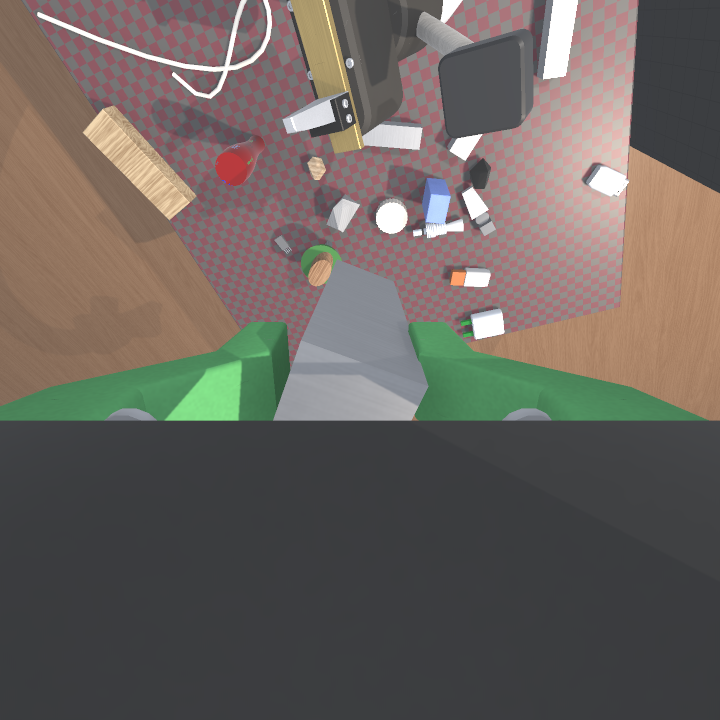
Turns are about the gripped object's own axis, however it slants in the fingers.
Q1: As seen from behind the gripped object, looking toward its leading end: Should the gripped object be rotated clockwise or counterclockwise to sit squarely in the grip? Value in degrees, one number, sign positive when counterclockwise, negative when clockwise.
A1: +21
